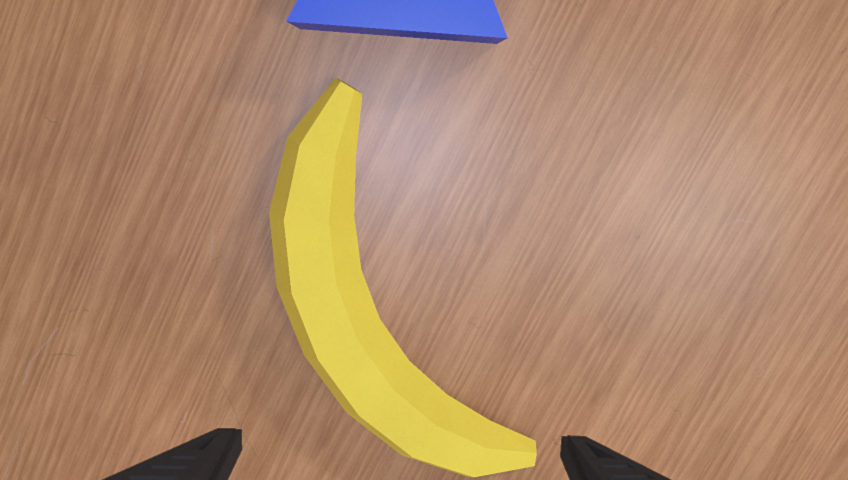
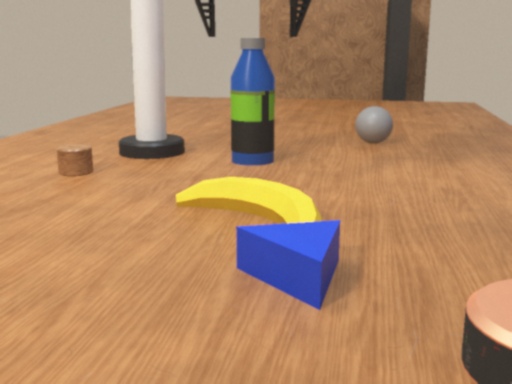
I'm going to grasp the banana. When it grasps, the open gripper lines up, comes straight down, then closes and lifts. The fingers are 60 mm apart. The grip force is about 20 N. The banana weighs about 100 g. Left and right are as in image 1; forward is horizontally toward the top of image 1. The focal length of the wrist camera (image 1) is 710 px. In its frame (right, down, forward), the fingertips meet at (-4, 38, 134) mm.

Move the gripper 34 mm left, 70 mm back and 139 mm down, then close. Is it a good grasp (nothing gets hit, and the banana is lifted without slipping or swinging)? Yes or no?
No

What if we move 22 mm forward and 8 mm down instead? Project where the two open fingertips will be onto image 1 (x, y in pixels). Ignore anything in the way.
(246, 313) and (555, 321)

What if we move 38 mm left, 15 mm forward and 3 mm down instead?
(39, 358) and (360, 366)
